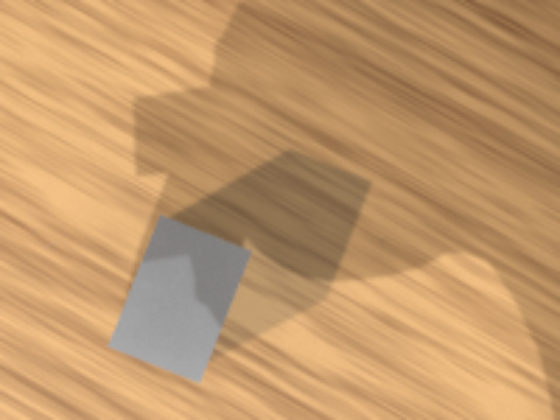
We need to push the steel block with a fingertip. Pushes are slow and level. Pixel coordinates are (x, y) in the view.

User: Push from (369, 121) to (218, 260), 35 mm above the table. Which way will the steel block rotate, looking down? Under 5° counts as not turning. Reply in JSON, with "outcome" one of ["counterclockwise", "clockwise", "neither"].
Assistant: {"outcome": "neither"}
